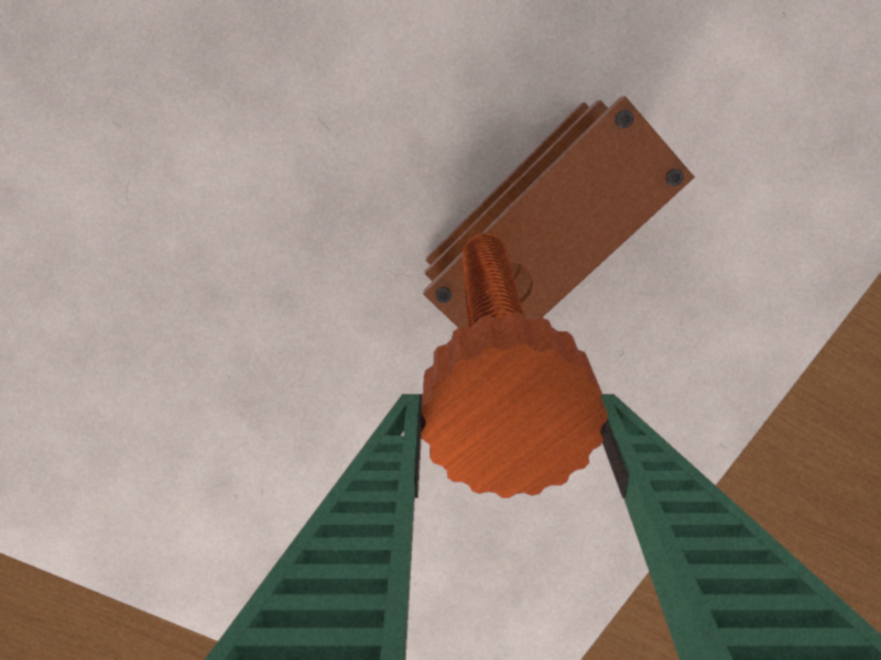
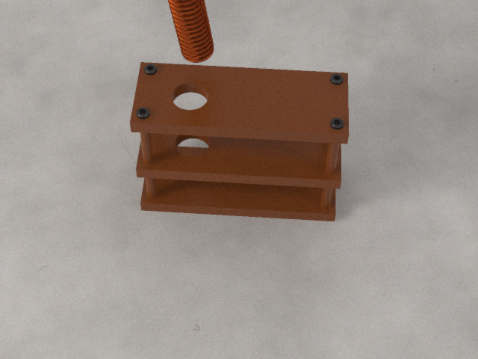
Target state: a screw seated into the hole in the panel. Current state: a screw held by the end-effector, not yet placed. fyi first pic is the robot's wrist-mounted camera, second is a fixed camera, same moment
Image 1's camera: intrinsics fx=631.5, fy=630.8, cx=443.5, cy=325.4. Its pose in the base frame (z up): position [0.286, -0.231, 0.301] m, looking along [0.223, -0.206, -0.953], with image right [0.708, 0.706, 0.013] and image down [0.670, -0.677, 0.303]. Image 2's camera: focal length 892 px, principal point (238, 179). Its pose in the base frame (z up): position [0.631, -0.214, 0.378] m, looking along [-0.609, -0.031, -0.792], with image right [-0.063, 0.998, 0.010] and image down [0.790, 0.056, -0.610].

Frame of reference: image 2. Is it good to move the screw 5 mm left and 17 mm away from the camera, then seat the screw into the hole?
No. That move goes the wrong way. Swing the screw's back end 7° right and 5° away from the camera, pivoting on its tip. Shift the screw 5 mm left and 17 mm toward the camera. Then slide it straight in.
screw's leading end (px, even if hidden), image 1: (484, 253)
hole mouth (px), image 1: (510, 284)
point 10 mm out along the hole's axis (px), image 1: (513, 291)
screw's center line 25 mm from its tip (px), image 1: (489, 280)
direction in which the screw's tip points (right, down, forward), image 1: [0.00, -0.45, 0.89]
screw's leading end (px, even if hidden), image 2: (198, 50)
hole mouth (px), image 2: (190, 96)
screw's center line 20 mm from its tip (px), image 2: (191, 21)
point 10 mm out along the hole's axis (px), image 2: (189, 81)
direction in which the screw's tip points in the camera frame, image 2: [0.11, 0.53, 0.84]
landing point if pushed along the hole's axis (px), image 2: (198, 69)
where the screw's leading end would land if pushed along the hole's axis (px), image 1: (482, 247)

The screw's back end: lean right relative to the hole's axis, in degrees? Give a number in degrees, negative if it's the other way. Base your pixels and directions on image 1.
-1
